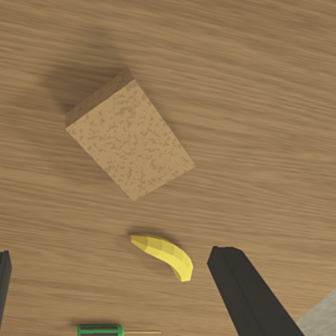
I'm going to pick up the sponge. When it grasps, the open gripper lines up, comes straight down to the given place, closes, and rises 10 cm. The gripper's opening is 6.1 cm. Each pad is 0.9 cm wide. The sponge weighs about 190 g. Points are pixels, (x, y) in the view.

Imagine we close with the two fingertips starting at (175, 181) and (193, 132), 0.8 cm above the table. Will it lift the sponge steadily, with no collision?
No
